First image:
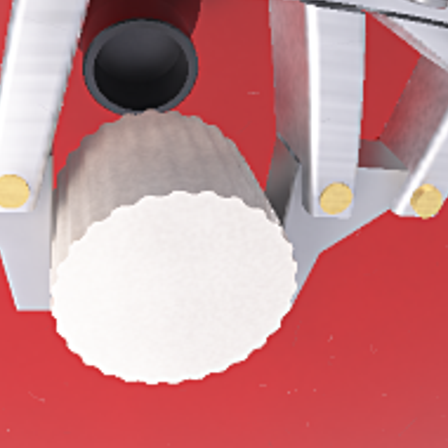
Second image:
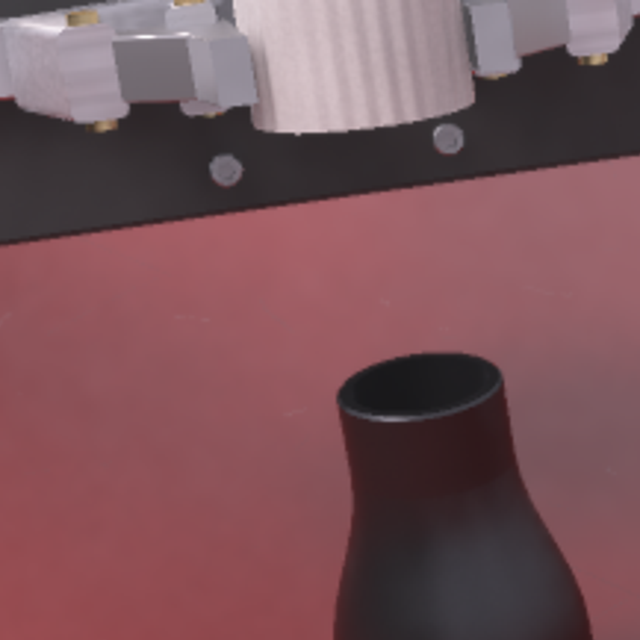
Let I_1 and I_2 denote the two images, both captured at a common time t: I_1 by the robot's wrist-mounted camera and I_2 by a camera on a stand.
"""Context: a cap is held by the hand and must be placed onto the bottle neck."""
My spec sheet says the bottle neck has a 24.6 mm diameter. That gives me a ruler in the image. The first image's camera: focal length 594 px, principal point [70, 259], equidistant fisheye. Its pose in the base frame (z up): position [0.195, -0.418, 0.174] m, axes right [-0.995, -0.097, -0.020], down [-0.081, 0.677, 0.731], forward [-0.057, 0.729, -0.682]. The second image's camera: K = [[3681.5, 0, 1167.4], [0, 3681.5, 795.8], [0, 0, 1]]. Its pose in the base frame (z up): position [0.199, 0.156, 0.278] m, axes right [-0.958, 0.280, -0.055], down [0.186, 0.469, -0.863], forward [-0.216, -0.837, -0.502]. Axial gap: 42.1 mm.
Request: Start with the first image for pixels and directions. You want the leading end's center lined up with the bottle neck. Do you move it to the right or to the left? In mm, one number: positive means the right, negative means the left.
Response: 1.1

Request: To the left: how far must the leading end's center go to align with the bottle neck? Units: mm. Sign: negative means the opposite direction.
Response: -1.1

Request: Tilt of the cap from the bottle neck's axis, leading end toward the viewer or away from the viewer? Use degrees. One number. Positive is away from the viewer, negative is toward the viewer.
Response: 10

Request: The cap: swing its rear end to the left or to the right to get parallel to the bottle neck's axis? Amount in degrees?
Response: 4° left

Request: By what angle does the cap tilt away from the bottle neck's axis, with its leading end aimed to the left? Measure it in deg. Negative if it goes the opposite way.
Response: 4
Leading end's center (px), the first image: [153, 203]
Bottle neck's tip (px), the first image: [141, 71]
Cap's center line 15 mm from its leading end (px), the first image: [168, 262]
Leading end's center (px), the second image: [364, 112]
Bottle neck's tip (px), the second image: [419, 383]
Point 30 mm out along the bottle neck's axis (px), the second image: [386, 192]
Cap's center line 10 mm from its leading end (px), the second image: [353, 41]
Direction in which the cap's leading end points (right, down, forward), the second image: [0.08, 0.94, 0.34]
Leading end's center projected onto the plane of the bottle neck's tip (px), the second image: [411, 385]
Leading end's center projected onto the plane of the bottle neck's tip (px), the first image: [135, 70]

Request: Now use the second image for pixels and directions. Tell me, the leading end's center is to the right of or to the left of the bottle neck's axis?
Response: Left
